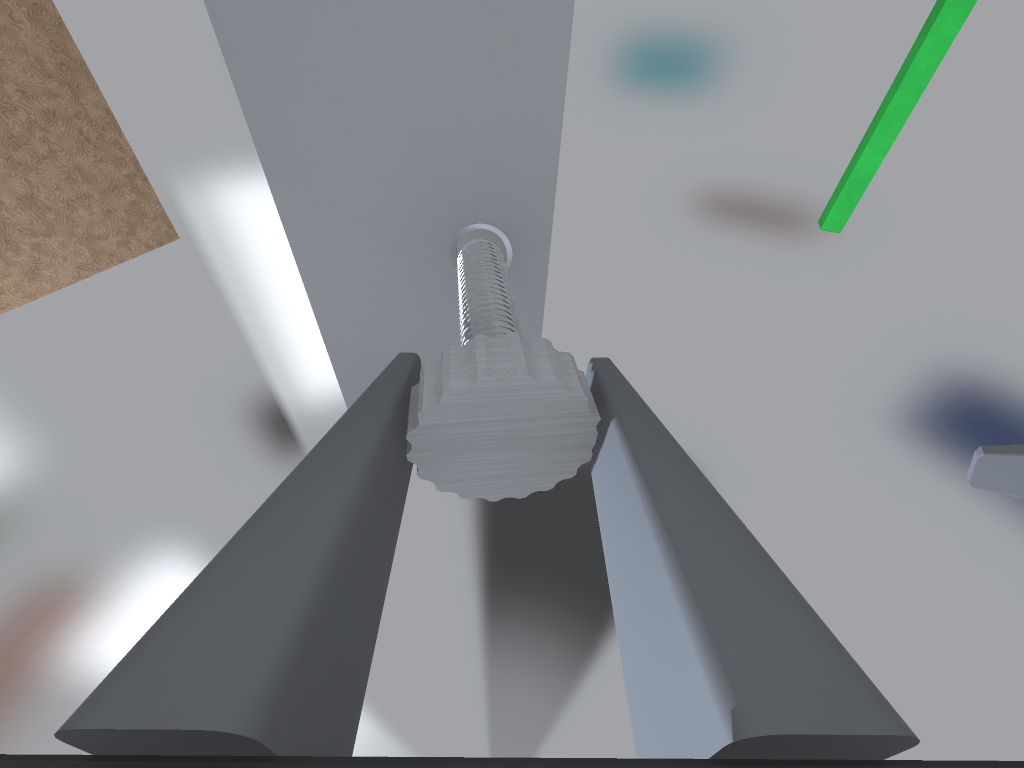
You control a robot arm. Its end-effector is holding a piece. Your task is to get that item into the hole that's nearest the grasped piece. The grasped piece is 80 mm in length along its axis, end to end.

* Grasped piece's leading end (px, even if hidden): [480, 260]
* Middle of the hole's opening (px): [481, 254]
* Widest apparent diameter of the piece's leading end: 43 px
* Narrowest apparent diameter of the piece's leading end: 40 px
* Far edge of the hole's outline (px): [479, 276]
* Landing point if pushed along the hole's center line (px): [481, 254]
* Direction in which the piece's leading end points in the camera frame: [-0.12, -0.68, 0.72]
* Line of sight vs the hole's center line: 26°
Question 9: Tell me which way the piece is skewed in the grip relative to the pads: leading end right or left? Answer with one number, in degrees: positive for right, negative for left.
-7
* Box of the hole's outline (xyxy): [456, 229, 506, 276]
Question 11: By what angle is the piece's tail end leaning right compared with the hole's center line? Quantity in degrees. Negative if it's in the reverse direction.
6
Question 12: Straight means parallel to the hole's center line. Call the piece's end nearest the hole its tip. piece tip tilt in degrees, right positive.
-6
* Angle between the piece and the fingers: 9°
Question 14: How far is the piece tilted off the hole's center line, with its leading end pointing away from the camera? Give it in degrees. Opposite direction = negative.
1
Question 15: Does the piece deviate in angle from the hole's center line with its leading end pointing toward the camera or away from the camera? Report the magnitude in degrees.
Away, 1°
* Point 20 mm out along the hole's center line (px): [478, 284]
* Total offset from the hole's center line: 0.2 mm
